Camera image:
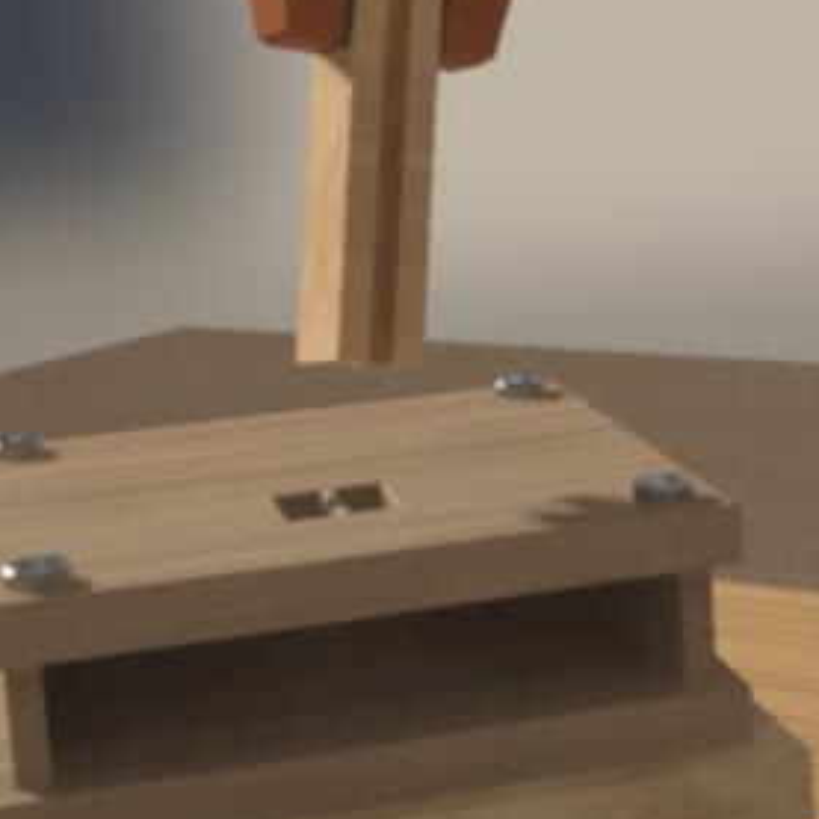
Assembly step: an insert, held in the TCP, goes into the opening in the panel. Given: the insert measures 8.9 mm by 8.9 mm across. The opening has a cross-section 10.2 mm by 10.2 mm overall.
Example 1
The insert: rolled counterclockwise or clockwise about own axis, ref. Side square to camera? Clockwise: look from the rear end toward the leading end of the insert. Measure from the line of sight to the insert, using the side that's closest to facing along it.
counterclockwise

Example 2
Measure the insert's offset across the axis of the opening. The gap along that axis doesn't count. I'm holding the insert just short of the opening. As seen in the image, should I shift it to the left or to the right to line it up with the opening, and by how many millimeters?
To the left, 3.2 mm

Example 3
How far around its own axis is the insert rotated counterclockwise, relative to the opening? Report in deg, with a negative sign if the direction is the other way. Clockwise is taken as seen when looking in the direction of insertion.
16

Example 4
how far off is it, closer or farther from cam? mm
farther, 4.6 mm

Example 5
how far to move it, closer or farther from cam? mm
closer, 4.6 mm

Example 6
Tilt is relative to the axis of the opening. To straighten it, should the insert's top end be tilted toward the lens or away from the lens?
Toward the lens, 12 degrees.

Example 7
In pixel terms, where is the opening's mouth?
(336, 501)

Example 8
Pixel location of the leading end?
(359, 364)

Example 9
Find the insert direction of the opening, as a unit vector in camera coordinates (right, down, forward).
[0.06, 0.99, 0.13]

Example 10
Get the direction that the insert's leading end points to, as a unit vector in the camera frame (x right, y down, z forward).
[-0.04, 0.99, -0.10]

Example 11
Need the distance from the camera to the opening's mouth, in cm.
21.9 cm

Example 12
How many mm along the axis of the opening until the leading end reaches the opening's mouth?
11.9 mm

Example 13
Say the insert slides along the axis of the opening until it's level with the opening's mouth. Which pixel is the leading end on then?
(369, 486)
